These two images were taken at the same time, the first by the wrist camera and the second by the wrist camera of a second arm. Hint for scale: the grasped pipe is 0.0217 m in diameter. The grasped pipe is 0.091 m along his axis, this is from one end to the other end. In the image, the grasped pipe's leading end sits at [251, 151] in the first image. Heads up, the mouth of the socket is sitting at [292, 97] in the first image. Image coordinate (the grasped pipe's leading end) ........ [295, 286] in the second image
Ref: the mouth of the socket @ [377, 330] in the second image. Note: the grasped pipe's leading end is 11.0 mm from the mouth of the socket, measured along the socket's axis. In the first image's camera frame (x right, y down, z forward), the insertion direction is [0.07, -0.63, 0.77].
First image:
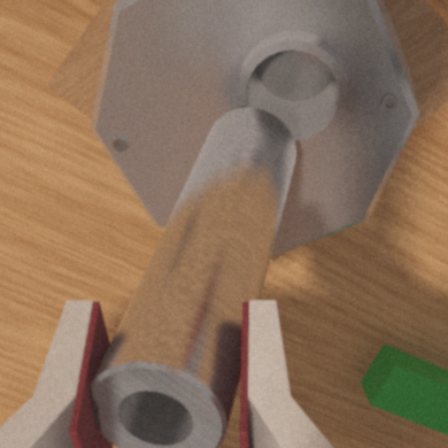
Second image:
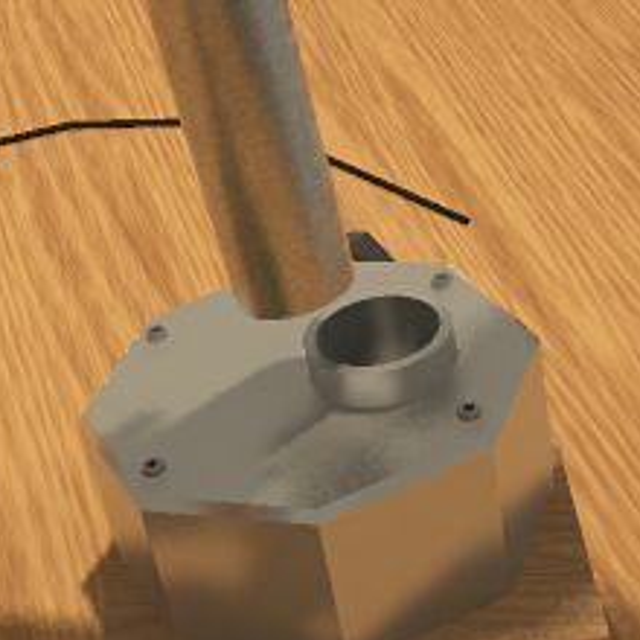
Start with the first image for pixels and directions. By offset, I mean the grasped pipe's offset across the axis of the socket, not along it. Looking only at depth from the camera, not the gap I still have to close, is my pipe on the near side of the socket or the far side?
It's on the far side.
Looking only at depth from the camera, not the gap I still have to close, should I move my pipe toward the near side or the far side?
Toward the near side.
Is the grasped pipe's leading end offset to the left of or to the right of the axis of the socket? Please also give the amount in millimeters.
left, 7.8 mm
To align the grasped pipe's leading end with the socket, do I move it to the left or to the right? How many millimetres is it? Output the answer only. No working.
right, 7.8 mm
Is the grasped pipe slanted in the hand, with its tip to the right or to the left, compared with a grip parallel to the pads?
right
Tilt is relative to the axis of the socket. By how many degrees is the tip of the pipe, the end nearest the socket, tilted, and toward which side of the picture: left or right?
4° to the right
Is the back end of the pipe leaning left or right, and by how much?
Left, 4°
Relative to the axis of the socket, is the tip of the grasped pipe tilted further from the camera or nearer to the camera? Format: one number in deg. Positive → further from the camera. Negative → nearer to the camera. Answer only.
-1
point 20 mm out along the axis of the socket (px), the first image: [288, 131]
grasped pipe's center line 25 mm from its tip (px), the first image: [233, 202]
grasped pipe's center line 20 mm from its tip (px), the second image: [266, 181]
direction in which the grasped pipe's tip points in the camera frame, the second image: [0.25, 0.73, 0.64]
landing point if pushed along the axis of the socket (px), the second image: [306, 340]
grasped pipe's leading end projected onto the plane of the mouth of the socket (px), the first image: [254, 132]
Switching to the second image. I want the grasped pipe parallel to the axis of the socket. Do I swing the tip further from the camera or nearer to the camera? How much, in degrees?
further, 3°
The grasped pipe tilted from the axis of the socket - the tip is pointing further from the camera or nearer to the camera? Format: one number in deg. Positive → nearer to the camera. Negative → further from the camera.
3
